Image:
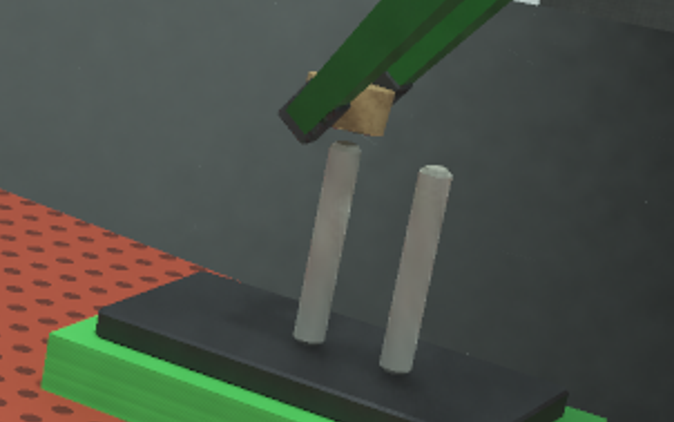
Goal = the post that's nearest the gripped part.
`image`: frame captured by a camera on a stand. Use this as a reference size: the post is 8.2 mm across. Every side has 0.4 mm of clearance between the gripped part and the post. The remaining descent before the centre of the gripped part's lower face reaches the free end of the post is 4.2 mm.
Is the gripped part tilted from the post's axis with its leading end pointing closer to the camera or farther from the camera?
Closer
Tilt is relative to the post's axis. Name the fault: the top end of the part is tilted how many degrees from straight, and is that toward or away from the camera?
8 degrees away from the camera
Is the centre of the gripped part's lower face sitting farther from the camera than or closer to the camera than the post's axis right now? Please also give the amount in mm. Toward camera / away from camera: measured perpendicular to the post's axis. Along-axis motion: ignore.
Hard to tell from this view: probably between 7.0 mm closer and 4.0 mm farther. A closer look or another angle would help.
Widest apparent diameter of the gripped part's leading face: 88 px
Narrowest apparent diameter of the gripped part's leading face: 8 px
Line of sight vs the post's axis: 77 degrees
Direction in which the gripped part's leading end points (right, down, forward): [-0.21, 0.96, 0.20]
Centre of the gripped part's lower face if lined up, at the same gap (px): [349, 128]
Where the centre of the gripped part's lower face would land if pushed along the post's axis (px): [336, 140]
